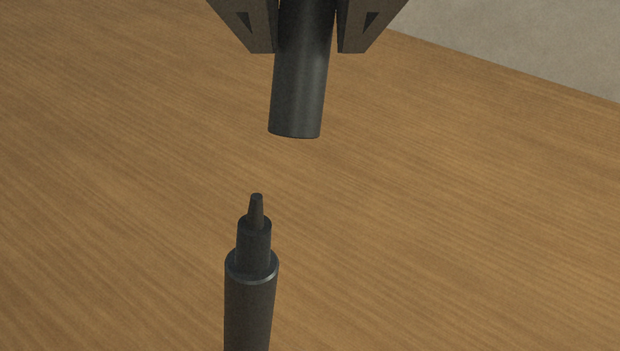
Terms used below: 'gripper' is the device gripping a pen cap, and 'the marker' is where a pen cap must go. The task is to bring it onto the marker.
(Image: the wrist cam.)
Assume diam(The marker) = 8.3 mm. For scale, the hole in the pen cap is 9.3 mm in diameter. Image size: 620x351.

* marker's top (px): (256, 196)
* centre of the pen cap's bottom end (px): (293, 134)
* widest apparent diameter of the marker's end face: 12 px
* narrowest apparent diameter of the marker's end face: 8 px
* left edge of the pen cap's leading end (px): (267, 131)
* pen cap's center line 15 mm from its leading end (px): (301, 63)
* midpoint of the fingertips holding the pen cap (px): (307, 28)
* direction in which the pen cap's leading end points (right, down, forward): [-0.12, 0.96, 0.25]
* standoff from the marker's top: 8.3 mm
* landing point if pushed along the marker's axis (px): (289, 164)
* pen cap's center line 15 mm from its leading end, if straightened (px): (301, 69)
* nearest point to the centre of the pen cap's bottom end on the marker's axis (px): (258, 163)

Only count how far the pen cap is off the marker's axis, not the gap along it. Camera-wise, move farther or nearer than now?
Nearer

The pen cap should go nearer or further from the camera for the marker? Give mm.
Nearer, 12.5 mm.

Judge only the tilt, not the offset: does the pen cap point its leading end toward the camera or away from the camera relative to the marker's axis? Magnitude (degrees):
22 deg toward

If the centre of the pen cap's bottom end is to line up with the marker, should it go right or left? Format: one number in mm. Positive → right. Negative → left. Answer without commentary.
-6.5

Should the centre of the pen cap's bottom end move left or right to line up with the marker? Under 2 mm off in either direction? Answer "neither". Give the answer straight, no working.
left

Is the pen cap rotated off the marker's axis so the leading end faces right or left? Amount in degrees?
0 deg
